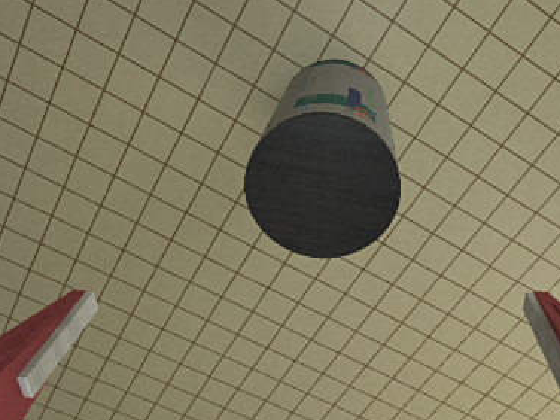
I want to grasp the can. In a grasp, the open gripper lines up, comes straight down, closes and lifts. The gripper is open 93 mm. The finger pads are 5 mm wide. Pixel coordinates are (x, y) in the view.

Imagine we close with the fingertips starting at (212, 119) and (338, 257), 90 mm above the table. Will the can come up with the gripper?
No
